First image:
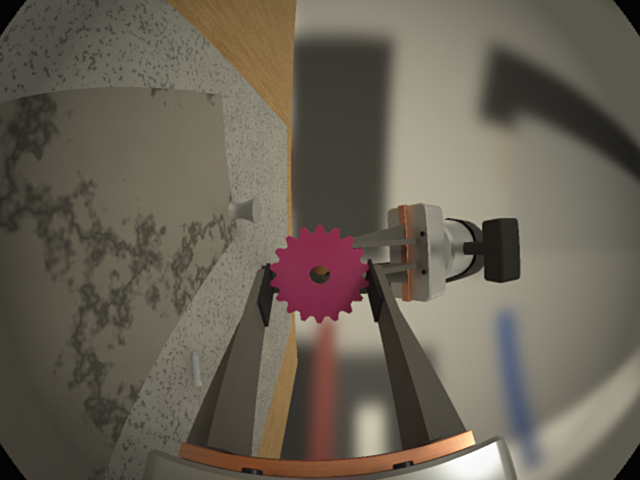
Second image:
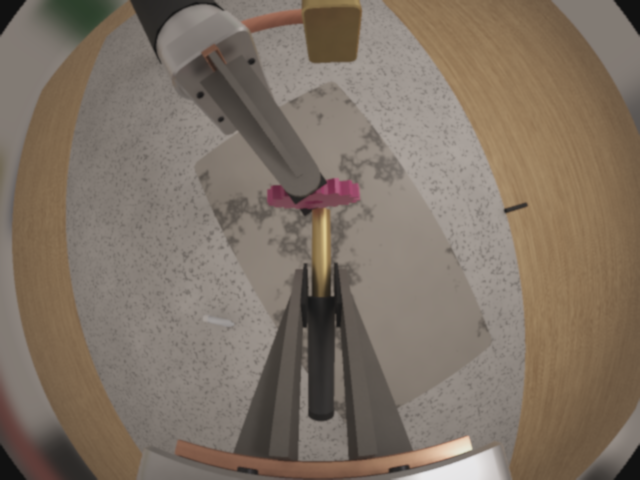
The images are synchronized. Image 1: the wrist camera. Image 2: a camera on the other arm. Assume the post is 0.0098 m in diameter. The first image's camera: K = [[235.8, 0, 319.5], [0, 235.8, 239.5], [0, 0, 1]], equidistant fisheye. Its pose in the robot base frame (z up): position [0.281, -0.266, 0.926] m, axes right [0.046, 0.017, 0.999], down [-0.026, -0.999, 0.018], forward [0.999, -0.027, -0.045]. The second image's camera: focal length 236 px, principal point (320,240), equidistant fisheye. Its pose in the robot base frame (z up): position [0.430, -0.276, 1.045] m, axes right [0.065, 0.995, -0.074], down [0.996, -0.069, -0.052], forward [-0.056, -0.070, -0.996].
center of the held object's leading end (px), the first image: (319,273)
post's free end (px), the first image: (320,265)
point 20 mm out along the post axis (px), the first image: (313,268)
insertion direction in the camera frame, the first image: [0.18, 0.03, 0.98]
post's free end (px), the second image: (321,210)
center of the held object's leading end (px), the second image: (313,202)
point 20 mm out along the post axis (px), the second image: (321,176)
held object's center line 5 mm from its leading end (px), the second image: (313,193)
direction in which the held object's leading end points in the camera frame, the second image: [0.05, 1.00, 0.00]
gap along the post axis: 4.8 mm
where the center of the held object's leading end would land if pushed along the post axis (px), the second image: (313,210)
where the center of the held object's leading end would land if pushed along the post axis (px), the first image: (321,272)
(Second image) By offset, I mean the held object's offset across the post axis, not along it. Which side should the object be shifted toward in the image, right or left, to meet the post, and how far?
Right, 3.9 mm
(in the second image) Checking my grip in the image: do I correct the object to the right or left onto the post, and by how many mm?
Right, 3.9 mm
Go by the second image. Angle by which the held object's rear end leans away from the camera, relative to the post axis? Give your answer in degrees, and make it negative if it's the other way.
-10.5
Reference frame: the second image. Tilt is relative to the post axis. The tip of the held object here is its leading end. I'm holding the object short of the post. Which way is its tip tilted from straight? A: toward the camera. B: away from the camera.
B
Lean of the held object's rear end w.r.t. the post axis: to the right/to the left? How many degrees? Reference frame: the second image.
left, 3.0°
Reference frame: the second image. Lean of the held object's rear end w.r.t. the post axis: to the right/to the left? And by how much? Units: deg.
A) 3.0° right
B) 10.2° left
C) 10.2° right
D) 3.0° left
D
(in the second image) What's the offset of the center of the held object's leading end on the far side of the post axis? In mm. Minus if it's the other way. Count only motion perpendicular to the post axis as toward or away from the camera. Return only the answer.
0.2
